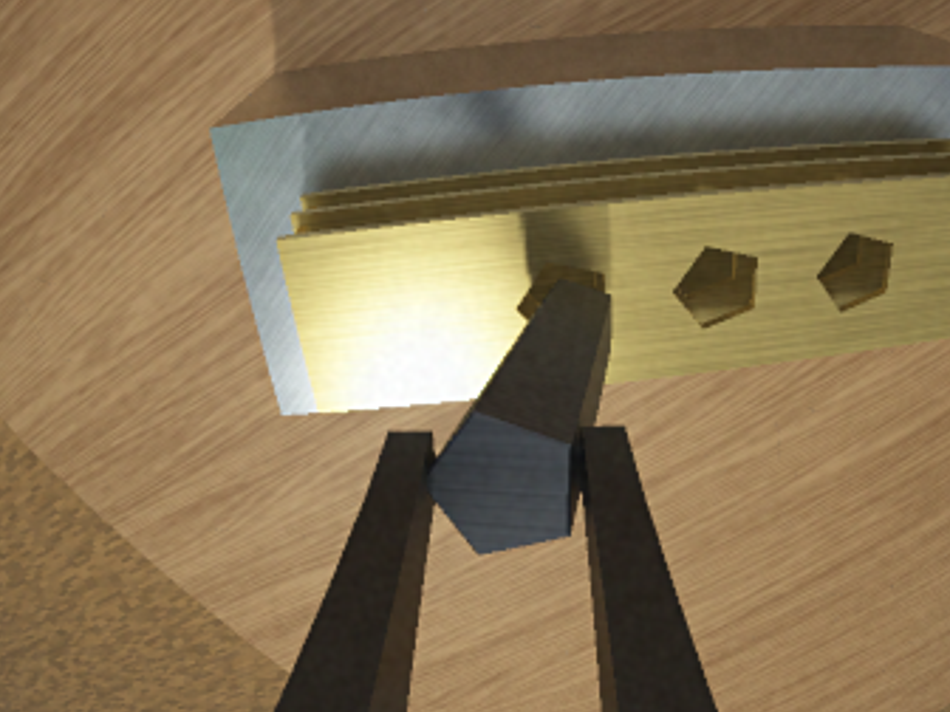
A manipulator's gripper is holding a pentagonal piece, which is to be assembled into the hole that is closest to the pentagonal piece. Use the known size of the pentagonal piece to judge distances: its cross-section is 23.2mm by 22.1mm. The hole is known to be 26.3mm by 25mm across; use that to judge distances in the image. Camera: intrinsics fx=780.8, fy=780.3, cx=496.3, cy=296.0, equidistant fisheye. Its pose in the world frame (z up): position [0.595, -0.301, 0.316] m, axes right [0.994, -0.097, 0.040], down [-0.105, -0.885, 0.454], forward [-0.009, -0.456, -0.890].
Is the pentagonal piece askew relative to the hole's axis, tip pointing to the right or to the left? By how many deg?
right, 9°
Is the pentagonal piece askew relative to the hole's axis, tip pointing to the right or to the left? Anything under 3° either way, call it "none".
right
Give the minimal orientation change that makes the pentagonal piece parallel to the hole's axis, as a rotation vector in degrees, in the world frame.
[16, 12, 0]
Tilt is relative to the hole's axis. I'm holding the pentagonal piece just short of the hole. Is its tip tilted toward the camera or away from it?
Away from the camera.
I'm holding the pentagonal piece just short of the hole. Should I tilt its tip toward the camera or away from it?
Toward the camera.
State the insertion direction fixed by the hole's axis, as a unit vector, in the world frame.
[0.00, 0.00, -1.00]
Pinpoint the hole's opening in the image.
(565, 303)
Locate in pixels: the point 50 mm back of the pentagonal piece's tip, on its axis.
(549, 378)
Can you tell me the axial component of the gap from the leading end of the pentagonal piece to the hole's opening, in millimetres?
9.8 mm
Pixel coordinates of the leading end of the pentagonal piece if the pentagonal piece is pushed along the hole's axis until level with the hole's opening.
(569, 303)
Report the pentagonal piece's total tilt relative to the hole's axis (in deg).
20°
